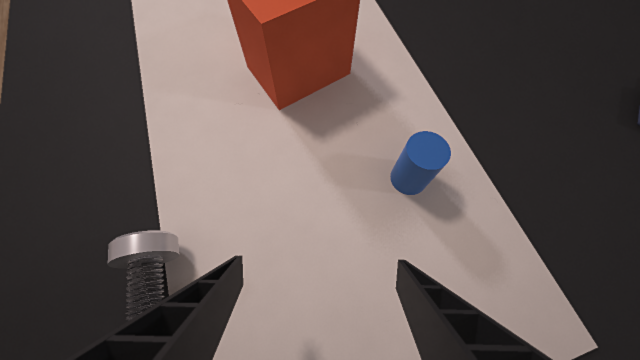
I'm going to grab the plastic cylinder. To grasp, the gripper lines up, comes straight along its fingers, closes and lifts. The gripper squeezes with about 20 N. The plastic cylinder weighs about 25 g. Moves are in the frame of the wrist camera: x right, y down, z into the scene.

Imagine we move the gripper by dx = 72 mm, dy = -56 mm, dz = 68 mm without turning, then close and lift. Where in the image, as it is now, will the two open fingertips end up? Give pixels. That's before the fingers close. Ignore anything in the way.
(374, 157) and (474, 159)

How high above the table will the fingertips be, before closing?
29 mm

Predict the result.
It's held firmly, and lifts cleanly.
